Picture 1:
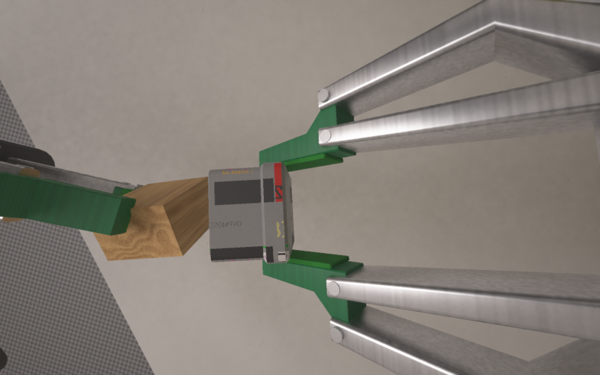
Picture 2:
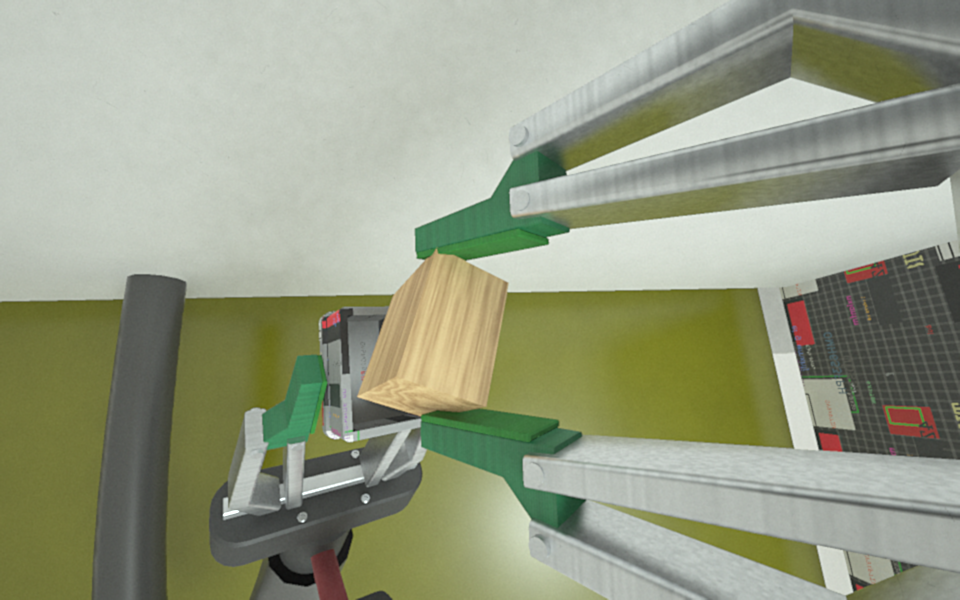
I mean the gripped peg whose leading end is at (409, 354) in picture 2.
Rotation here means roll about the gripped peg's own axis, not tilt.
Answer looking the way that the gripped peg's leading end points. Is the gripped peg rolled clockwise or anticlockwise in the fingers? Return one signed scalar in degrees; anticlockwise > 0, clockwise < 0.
-24

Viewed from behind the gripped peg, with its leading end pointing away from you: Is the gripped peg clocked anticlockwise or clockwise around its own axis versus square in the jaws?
clockwise

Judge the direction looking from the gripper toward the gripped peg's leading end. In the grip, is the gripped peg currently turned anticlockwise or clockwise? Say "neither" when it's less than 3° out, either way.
clockwise

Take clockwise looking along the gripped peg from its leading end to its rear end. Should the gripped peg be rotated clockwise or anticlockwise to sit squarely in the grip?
clockwise
